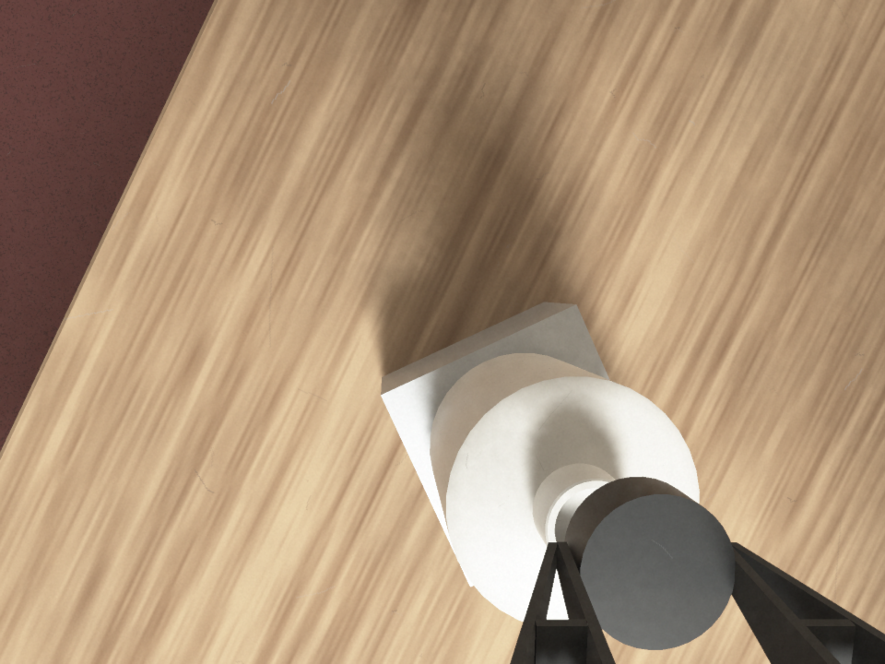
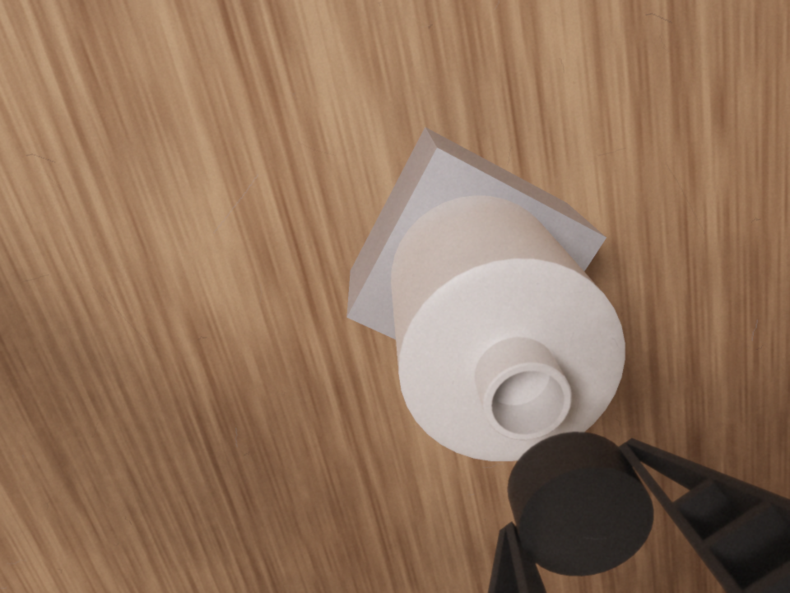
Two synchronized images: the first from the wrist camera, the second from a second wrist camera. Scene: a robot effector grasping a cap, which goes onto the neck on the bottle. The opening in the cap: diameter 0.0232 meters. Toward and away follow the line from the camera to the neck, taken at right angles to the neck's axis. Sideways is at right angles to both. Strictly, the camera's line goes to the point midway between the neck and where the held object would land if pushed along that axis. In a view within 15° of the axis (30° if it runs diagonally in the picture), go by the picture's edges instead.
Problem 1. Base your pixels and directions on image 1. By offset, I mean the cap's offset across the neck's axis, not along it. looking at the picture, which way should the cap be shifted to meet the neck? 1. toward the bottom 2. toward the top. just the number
1
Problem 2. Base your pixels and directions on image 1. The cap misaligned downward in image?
No
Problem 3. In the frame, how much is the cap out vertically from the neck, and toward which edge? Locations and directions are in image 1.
5.0 mm, toward the top edge
